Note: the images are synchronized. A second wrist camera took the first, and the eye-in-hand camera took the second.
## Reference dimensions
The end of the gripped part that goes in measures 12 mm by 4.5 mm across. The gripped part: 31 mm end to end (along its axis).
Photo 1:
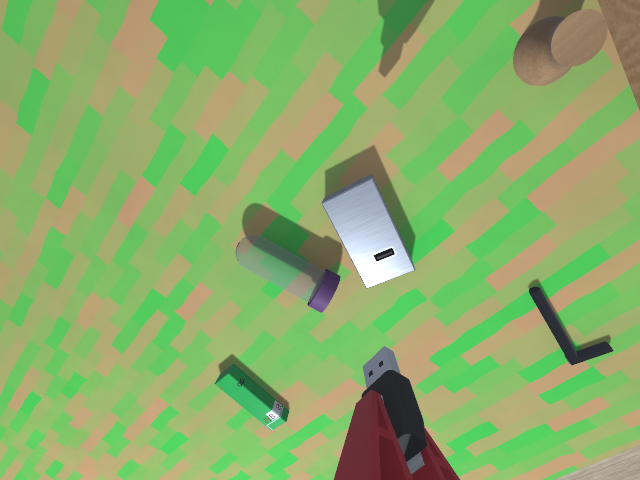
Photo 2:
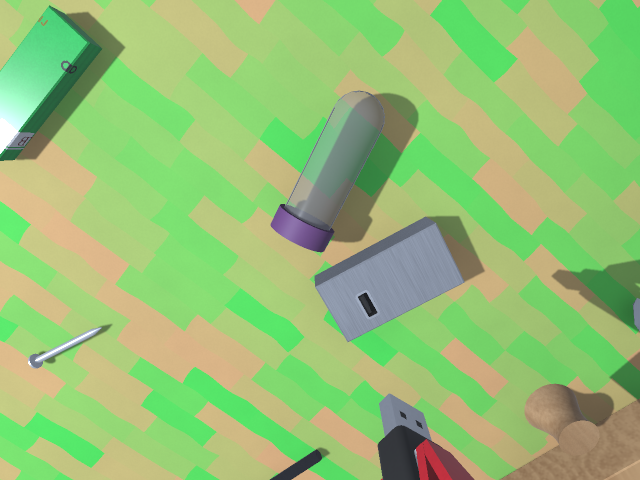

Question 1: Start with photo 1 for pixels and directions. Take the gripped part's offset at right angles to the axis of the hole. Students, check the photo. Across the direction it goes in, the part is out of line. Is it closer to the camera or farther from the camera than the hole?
Farther
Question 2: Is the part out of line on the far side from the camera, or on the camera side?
On the far side from the camera, 2.5 mm.
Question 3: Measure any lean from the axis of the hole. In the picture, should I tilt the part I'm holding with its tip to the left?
No
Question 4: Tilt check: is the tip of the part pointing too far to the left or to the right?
left
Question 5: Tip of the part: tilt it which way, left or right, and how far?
8° to the right
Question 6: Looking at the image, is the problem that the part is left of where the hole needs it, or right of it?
It's left of it.
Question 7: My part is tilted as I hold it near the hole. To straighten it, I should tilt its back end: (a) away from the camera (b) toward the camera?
b
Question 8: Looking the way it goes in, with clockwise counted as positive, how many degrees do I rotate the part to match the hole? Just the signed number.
+26
